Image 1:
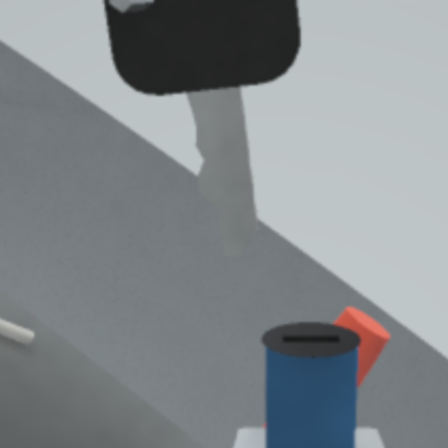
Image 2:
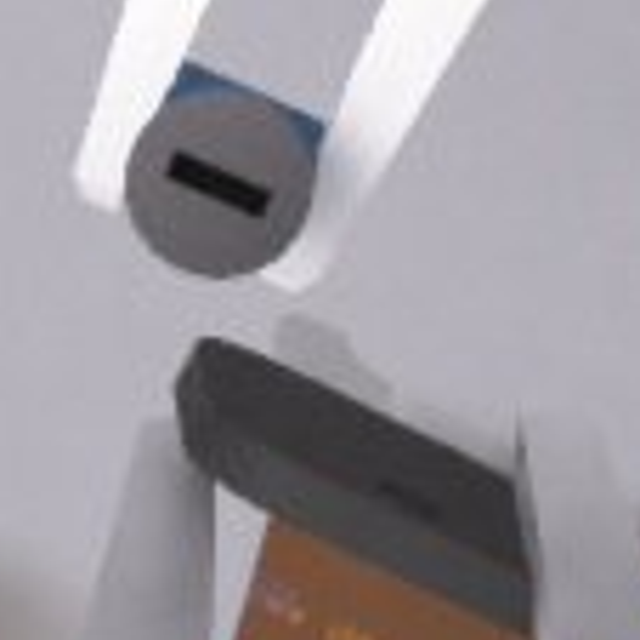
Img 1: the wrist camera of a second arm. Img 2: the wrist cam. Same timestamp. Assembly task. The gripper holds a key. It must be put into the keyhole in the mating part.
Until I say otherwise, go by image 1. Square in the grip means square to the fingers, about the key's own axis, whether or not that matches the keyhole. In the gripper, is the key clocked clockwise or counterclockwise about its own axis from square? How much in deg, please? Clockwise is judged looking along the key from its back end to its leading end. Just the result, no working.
clockwise, 28°
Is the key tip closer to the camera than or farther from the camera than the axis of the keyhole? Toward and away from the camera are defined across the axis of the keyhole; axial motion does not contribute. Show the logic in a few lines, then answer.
Leading end at [233, 253], keyhole at [311, 339]
Gap along the axis ≈ 10.5 mm
Pushed straight in, it lands at [234, 326]
Its miss has a component of 12.4 px farther from the camera
Scale that way ≈ 2.6 px/mm
Offset = 12.4 / 2.6 = 4.8 mm
So: farther
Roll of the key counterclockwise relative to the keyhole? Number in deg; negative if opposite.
-4
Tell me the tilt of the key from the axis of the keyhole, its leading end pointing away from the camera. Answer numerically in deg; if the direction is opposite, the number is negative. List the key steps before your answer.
If it were straight, the key would be seen about 74° from end-on
It's seen about 73° from end-on
Its back end leans 74 - 73 = 1° closer to the camera, so its leading end points farther from the camera
So: 1
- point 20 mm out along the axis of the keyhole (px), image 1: [313, 191]
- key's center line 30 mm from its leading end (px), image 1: [204, 30]
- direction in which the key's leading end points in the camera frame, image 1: [0.11, 0.87, 0.48]
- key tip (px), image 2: [322, 339]
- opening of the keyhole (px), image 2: [218, 184]
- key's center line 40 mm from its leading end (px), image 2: [393, 516]
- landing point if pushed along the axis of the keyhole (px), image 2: [324, 307]
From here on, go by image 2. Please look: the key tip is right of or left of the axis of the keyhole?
right
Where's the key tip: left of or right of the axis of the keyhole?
right
